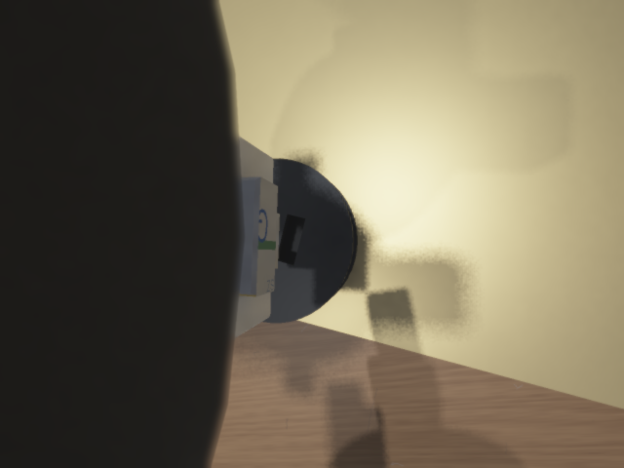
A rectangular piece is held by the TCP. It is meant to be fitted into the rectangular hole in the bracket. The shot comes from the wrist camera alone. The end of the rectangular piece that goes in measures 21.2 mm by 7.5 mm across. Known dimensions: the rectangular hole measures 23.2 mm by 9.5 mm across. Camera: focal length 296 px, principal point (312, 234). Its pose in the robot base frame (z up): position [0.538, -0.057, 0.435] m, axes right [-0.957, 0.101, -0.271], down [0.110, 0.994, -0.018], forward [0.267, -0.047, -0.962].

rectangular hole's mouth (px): (290, 239)
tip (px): (269, 240)
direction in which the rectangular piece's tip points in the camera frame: [0.27, 0.06, 0.96]
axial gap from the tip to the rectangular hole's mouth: 27.1 mm
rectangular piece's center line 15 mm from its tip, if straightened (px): (252, 241)
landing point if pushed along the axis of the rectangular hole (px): (292, 240)
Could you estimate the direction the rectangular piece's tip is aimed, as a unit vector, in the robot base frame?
[0.01, 0.04, -1.00]
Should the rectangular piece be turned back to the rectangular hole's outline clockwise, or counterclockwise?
clockwise
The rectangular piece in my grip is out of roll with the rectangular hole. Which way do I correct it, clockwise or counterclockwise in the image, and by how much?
Clockwise, by 14°.
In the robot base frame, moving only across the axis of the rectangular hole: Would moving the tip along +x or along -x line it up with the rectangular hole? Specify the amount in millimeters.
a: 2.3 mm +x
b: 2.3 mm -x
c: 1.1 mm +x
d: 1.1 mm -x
c
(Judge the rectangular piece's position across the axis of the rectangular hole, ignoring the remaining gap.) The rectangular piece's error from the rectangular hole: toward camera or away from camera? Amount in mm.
Toward camera, 1.2 mm.
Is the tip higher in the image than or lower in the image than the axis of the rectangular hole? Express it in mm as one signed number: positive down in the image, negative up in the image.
0.5
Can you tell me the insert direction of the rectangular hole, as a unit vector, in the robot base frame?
[0.00, 0.00, -1.00]
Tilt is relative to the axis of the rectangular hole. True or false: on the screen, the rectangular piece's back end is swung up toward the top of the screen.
True
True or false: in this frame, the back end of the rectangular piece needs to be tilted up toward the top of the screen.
False
